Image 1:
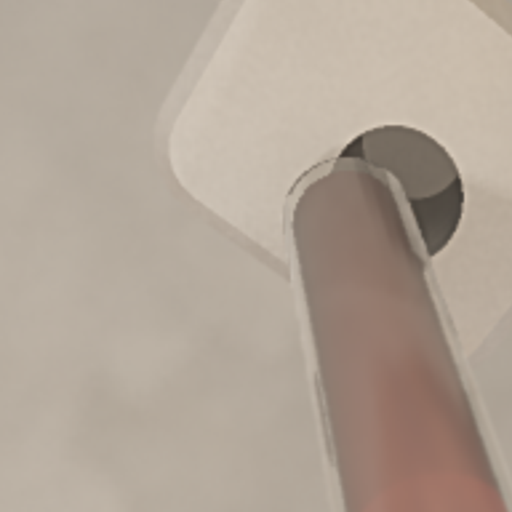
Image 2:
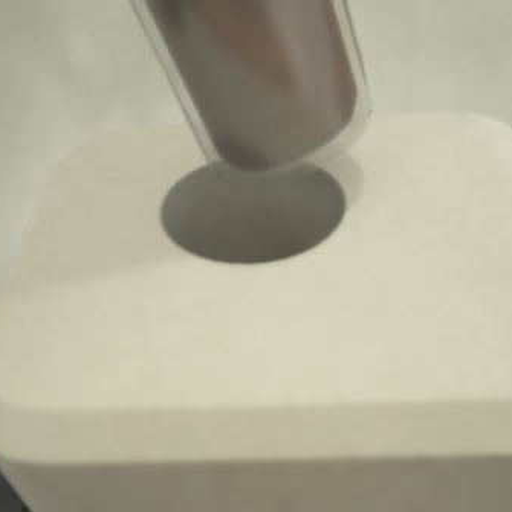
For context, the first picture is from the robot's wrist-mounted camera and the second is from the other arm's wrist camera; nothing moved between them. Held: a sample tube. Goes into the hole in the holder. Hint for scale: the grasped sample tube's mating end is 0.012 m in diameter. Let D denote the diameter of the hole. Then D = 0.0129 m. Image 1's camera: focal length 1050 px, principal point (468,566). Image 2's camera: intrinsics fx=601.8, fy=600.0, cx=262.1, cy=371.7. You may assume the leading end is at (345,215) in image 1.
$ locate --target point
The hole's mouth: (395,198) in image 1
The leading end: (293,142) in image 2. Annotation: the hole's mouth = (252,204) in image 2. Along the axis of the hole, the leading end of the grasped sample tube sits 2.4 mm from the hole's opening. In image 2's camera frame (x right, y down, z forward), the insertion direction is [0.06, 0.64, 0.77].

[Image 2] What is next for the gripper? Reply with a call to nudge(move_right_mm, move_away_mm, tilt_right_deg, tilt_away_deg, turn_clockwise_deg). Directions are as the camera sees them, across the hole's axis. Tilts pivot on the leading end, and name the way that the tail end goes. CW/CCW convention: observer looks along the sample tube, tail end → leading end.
nudge(-3.0, -3.6, 19, -5, 0)
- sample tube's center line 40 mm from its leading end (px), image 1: (419,489)
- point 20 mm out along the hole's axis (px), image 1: (379,245)
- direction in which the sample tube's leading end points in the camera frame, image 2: [0.38, 0.66, 0.65]
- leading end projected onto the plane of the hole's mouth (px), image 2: (293,172)
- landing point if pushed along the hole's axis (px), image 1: (348,210)
